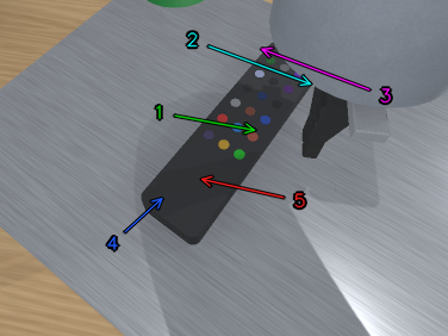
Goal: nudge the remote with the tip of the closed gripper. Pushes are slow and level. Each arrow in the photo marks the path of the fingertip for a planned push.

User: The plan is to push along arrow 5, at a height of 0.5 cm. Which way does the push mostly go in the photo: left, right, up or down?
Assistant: left

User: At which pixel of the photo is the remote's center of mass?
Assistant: [239, 129]

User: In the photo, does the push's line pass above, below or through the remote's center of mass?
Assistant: Below it

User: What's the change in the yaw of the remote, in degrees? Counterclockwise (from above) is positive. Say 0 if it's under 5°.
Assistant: -20
